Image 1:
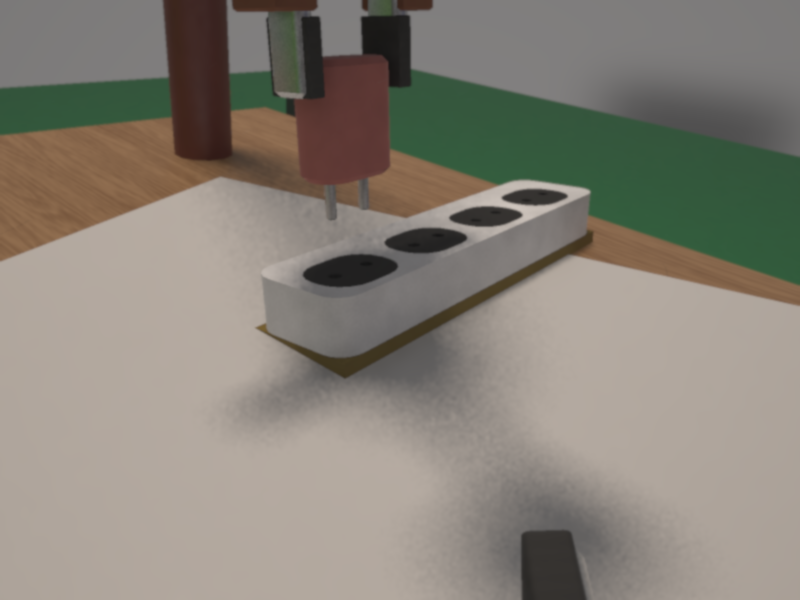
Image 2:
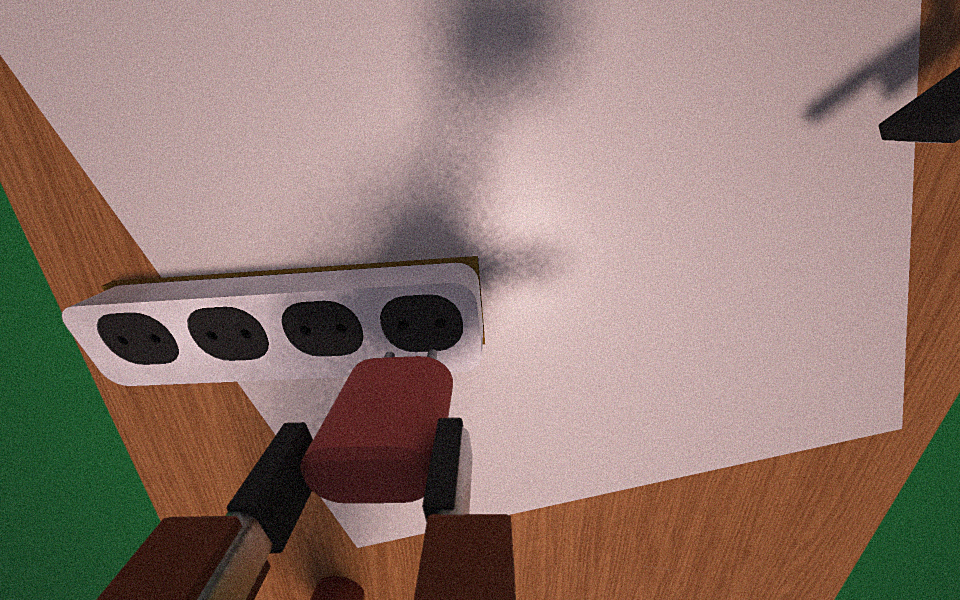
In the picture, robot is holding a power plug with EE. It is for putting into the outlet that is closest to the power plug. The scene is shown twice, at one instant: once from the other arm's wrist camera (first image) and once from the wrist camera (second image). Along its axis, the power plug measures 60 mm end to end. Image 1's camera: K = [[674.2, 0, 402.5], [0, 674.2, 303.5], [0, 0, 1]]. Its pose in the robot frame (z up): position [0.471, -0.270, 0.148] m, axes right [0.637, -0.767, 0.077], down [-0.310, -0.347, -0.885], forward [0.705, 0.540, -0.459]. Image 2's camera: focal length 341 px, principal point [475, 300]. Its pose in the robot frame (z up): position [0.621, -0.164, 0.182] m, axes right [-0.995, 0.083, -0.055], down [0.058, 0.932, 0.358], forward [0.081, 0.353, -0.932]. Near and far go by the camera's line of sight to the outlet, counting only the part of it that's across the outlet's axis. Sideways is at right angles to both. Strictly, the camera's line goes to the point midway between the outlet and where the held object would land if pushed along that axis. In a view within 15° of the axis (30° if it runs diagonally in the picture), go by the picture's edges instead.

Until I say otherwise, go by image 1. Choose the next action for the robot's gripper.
It's lined up and straight, so guide it straight in.
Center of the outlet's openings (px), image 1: [351, 269]
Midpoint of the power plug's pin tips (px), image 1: [348, 213]
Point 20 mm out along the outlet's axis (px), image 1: [348, 223]
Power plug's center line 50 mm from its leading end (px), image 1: [342, 85]
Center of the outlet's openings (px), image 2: [421, 324]
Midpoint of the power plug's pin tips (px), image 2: [411, 353]
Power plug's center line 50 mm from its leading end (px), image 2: [377, 451]
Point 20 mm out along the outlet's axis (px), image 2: [413, 348]
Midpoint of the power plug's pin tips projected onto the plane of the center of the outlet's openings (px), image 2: [421, 324]
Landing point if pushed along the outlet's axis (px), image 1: [351, 269]
